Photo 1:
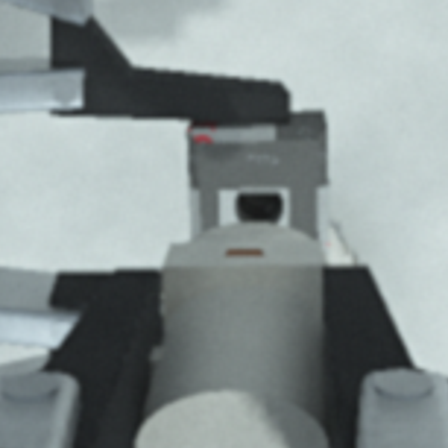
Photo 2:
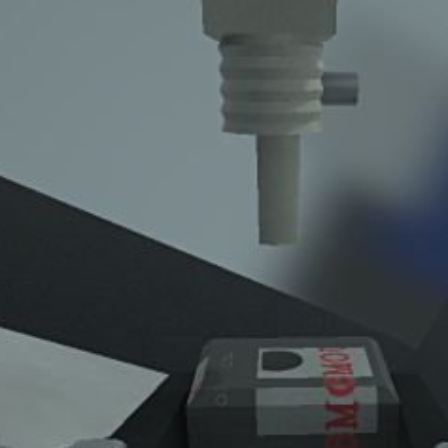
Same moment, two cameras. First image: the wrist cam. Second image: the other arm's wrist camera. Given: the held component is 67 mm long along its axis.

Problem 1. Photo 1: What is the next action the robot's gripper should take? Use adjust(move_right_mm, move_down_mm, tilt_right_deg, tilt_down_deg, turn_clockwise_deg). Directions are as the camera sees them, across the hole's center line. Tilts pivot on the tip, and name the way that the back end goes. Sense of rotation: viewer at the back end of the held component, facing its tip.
adjust(0.0, 0.0, 0, 0, 0)
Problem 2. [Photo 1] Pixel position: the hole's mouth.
[259, 206]
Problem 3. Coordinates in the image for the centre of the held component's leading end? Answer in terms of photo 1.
[255, 240]
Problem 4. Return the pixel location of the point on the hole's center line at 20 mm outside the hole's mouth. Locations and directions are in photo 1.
[255, 238]
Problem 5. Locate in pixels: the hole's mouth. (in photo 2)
[276, 360]
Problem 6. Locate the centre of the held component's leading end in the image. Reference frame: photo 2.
[274, 239]
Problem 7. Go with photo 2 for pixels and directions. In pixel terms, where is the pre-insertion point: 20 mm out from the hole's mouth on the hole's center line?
[274, 244]
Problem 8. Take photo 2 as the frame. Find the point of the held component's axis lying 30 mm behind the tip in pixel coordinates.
[270, 35]
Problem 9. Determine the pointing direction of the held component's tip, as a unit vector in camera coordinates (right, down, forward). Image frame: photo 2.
[0.00, 0.95, 0.32]
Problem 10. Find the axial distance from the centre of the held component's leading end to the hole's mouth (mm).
20.8 mm
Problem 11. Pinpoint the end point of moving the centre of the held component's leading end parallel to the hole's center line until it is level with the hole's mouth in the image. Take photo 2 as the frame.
[276, 360]
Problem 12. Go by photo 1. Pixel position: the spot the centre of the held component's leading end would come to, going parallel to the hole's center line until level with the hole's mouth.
[259, 206]
